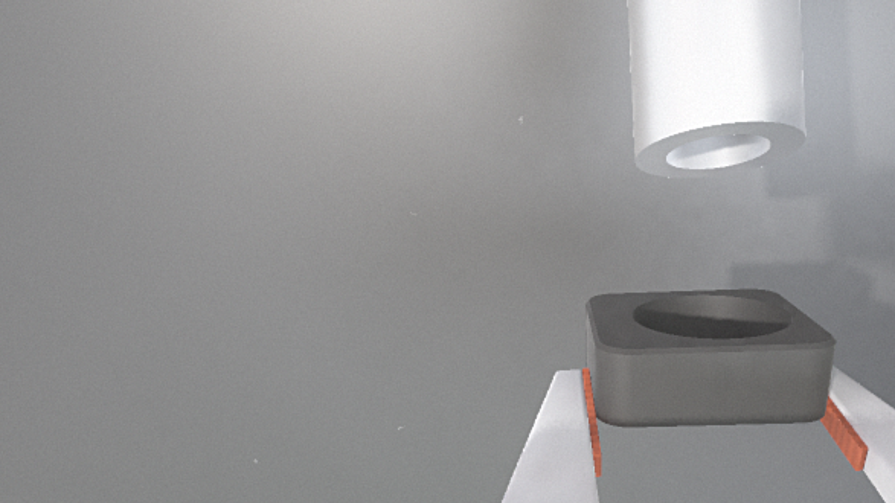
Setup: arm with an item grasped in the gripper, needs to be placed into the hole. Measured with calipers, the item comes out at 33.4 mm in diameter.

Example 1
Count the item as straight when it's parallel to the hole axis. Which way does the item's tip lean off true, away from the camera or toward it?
Toward
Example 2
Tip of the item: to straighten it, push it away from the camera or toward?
Away
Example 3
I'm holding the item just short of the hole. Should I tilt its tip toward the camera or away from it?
Away from the camera.
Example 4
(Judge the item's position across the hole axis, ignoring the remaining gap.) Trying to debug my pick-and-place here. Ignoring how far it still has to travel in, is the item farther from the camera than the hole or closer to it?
Farther
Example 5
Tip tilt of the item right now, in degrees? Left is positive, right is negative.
-6°
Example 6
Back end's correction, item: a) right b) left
a
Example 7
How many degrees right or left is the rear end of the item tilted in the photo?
6° left.
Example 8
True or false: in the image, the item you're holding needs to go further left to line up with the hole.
False
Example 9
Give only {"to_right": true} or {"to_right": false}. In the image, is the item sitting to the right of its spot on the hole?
{"to_right": false}
